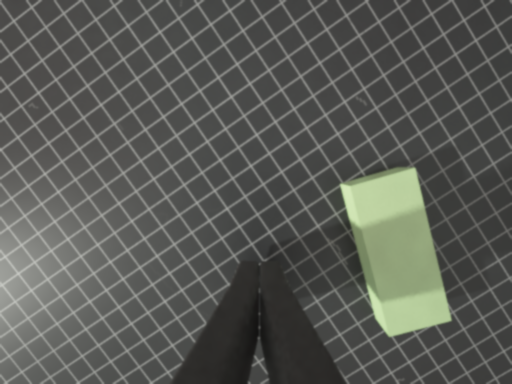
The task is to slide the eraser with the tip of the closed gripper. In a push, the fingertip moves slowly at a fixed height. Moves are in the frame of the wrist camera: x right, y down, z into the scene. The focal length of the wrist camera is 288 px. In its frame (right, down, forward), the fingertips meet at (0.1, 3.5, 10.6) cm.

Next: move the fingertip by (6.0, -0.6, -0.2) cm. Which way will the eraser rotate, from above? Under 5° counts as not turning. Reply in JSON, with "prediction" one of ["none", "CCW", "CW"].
{"prediction": "CCW"}
